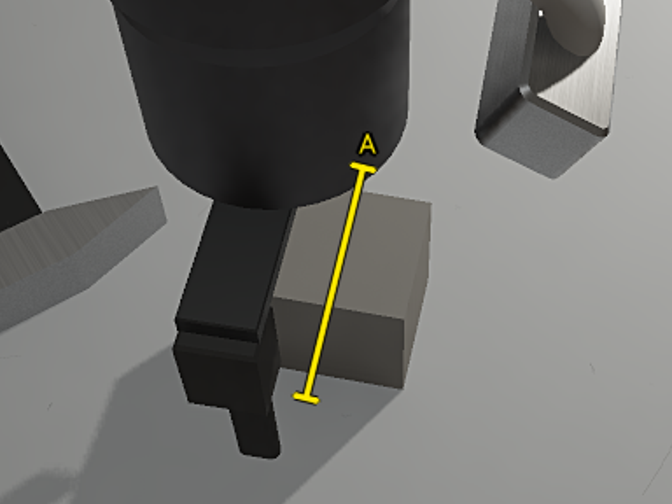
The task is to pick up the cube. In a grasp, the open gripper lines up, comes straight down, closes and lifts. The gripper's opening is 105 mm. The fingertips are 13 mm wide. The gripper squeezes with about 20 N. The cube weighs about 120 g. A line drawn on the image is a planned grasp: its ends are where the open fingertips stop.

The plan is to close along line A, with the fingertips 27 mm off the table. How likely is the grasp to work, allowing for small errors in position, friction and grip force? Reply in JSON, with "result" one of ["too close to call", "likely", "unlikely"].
{"result": "likely"}
